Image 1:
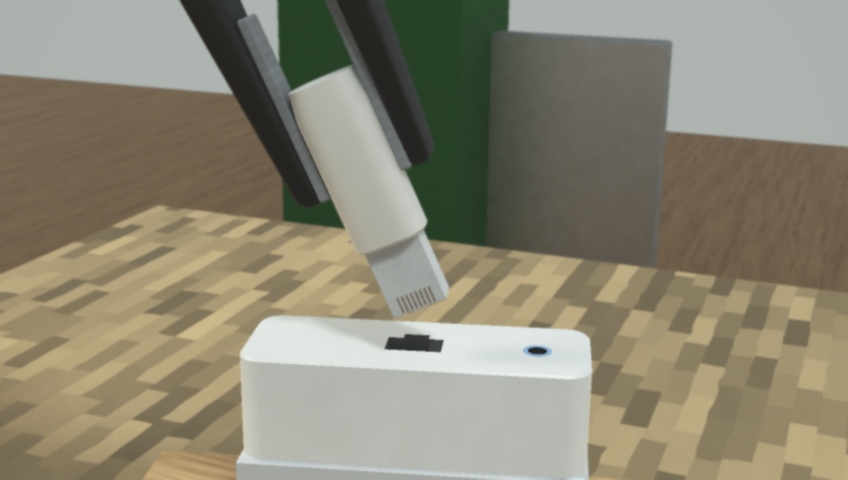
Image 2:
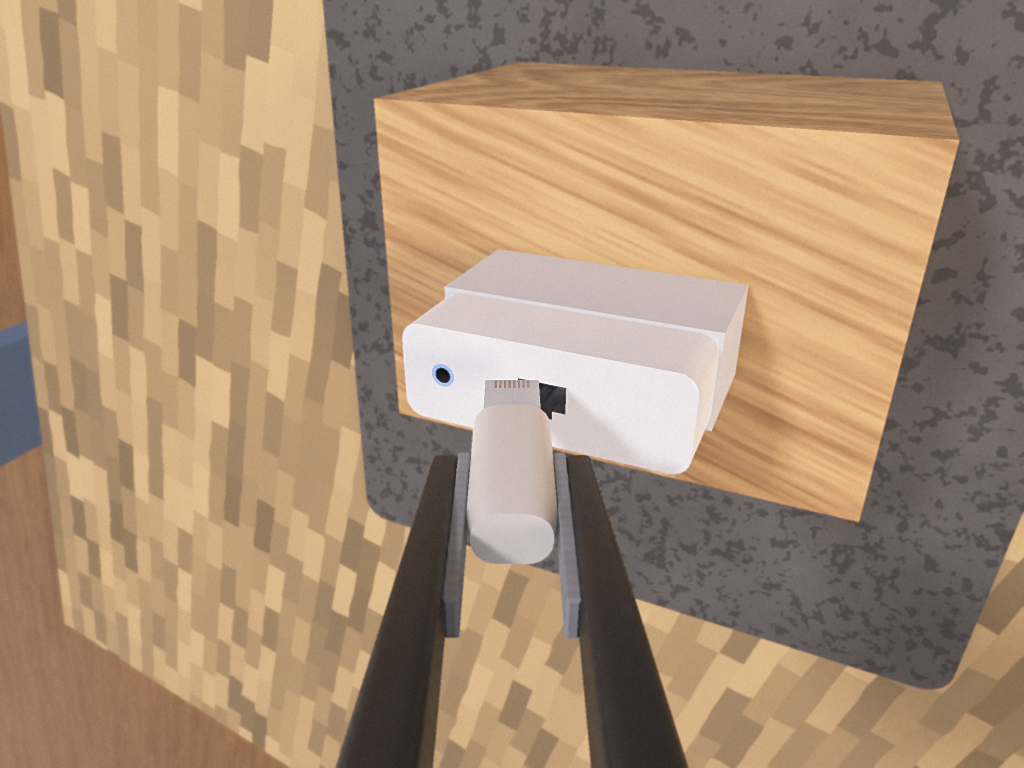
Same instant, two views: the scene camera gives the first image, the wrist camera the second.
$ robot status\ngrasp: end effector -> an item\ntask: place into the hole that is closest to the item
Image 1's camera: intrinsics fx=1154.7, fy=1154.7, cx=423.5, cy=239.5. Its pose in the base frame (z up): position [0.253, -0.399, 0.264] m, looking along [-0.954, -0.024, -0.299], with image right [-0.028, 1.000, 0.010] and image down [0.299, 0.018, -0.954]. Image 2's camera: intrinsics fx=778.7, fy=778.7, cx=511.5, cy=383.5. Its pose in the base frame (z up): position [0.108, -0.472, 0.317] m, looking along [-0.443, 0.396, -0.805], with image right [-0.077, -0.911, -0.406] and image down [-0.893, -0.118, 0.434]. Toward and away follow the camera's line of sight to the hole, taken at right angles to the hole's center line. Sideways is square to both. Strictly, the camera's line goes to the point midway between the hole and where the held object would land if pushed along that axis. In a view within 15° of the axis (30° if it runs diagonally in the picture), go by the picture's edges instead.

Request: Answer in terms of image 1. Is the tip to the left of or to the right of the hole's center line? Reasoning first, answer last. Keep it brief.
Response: Tip at [422, 303], hole at [414, 344]
Gap along the axis ≈ 11.9 mm
Pushed straight in, it lands at [421, 356]
Its miss has a component of 7.4 px right
Scale that way ≈ 4.73 px/mm
Offset = 7.4 / 4.73 = 1.6 mm
So: Right
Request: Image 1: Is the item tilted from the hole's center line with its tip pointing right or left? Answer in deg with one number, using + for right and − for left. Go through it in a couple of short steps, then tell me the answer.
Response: Tip at [422, 303]
50 mm back along its center line: [320, 79]
If it were straight, that would be at [424, 60]
The difference has a component of 104.2 px left
At about 5.16 px/mm, that's 104.2 / 5.16 = 20.2 mm
Its tail end leans asin(20.2 / 50) = 24° that way, so its tip points right
So: 24
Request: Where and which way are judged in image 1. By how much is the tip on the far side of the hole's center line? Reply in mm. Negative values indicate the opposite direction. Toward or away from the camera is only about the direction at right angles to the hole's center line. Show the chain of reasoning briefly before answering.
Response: Image 1: tip at [422, 303], hole at [414, 344]
Image 2: tip at [511, 392], hole at [541, 396]
Let g be the gap along the axis, d the offset away from image 1's camera, and s the offset to the right in image 1
s ≈ 1.6 mm
In image 1 it looks 8.4 mm out along the axis: 0.92 g + 0.38 d = 8.4
In image 2 it looks -5.5 mm across the axis (right is positive): 0.64 d - 0.77 s = -5.5
Solving: g = 11.9 mm, d = -6.7 mm
So: -6.7
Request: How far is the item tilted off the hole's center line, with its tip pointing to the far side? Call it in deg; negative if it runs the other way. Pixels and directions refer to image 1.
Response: -2
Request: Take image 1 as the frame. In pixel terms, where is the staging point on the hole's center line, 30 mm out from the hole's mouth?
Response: [415, 209]
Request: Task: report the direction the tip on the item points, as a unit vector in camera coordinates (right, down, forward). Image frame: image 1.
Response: [0.40, 0.89, 0.24]
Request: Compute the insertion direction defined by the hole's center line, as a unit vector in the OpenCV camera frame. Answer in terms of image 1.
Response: [-0.01, 0.95, 0.30]
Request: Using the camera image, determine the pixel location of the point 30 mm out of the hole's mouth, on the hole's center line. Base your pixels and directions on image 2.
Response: [486, 462]
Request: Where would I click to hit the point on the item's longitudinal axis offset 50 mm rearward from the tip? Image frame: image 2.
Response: [511, 539]
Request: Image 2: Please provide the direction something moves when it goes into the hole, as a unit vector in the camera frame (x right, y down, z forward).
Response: [0.41, -0.43, 0.80]
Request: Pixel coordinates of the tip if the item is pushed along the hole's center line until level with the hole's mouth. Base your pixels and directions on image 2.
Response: [532, 370]
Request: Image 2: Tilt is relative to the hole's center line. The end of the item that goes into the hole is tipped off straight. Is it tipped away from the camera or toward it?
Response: away
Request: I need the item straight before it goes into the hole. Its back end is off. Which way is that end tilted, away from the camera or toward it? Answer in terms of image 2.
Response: Toward the camera.
